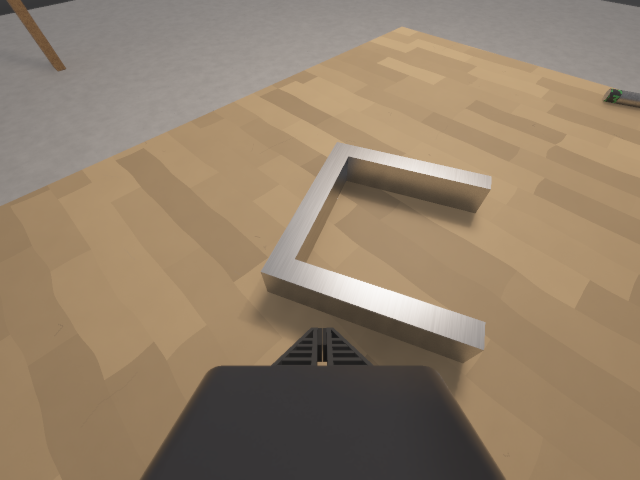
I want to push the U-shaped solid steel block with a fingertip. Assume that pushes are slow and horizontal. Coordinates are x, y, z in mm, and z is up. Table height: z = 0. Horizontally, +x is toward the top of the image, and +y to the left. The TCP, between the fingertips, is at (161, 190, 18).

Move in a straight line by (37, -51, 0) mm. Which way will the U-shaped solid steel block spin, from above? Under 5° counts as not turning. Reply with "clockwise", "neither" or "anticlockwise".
anticlockwise
